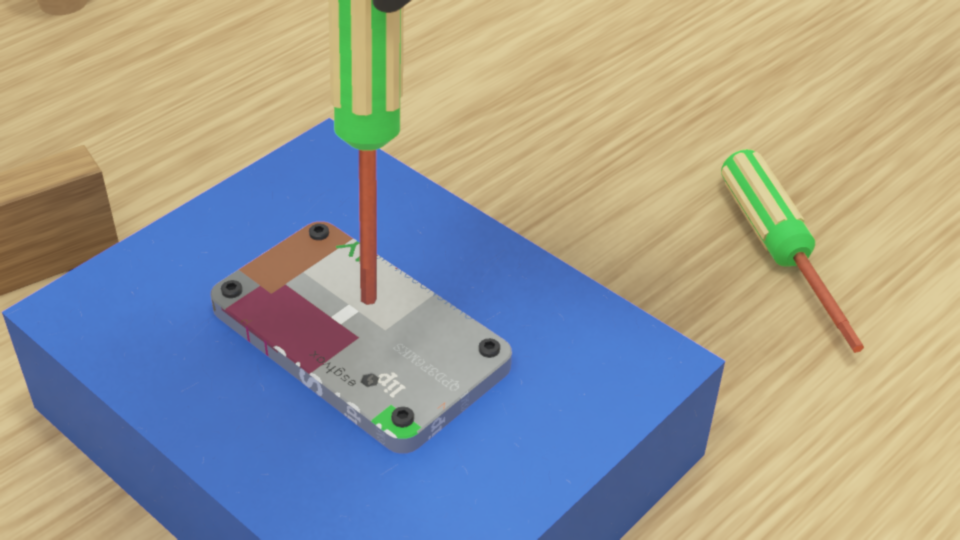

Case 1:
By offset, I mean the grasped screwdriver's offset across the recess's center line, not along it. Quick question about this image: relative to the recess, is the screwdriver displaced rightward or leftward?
It's displaced rightward.
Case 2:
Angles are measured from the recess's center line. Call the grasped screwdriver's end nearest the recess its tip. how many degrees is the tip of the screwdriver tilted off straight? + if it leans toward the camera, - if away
+12°
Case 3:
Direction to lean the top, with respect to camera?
Toward the camera.
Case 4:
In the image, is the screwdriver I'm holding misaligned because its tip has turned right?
No
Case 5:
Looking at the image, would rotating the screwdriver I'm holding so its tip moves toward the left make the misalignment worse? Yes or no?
Yes
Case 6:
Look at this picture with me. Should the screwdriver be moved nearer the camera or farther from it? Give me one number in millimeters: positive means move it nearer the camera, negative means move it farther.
+0.8 mm
